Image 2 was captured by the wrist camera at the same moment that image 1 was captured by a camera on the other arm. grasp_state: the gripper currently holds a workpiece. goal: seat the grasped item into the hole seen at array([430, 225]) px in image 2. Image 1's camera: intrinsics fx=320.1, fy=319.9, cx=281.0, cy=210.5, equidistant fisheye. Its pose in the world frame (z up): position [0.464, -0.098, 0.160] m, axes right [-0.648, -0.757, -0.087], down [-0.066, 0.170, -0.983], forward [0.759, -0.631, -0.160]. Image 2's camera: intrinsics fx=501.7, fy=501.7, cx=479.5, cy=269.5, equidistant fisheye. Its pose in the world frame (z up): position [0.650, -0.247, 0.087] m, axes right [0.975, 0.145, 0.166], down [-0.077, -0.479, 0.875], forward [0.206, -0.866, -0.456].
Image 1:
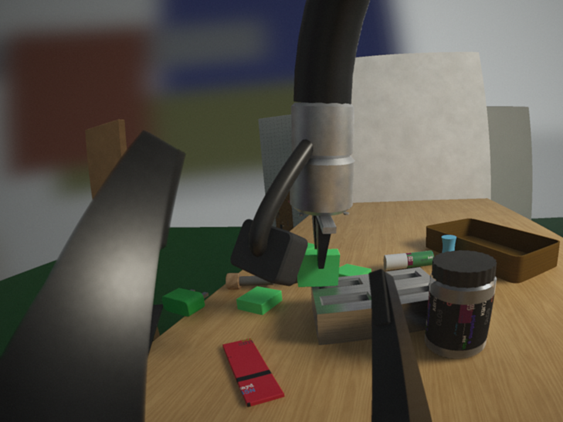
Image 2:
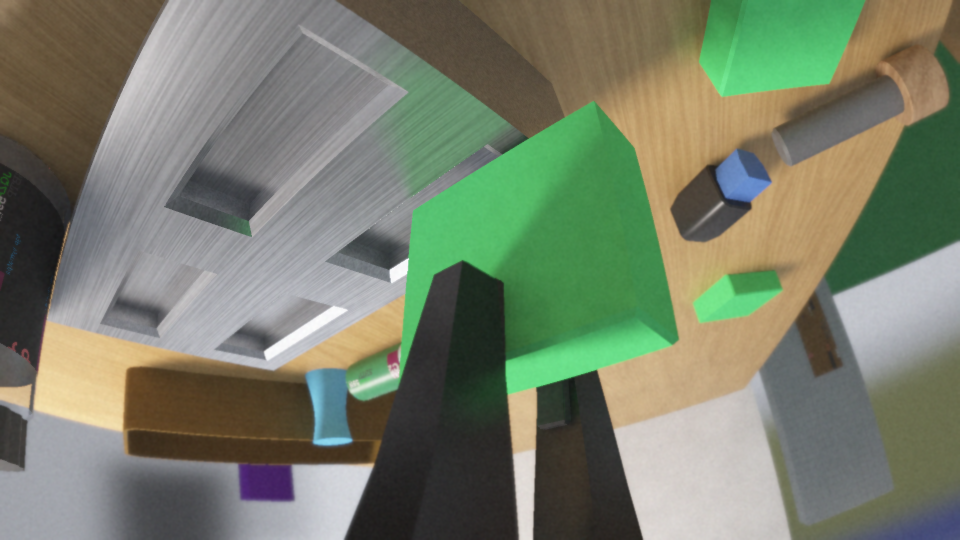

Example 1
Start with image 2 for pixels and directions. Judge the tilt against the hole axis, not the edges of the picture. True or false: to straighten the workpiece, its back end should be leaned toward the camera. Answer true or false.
false
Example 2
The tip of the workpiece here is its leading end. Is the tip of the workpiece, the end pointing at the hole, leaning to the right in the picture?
Yes
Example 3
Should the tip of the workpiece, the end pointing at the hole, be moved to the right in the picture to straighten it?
No
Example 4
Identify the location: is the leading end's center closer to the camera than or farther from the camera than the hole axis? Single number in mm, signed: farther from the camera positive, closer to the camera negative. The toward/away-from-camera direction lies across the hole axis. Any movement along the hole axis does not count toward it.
-14.2
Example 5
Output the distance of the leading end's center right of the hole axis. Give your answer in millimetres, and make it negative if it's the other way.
17.8
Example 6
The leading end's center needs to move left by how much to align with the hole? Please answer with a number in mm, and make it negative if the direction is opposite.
17.8
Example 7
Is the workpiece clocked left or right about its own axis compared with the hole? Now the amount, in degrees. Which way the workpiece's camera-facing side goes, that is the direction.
Left, 1°
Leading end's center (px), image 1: [317, 283]
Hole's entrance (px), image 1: [339, 283]
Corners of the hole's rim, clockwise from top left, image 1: [318, 282], [357, 278], [361, 283], [319, 288]
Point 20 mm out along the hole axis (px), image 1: [338, 264]
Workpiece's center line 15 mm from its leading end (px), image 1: [317, 270]
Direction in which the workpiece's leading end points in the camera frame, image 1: [0.01, 0.95, 0.32]
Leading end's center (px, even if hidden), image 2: [517, 176]
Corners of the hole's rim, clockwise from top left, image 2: [337, 260], [485, 155], [536, 188], [390, 277]
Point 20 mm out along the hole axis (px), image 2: [443, 317]
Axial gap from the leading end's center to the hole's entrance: 2.5 mm
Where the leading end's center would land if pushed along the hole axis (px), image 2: [514, 165]
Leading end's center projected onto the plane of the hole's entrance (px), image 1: [317, 285]
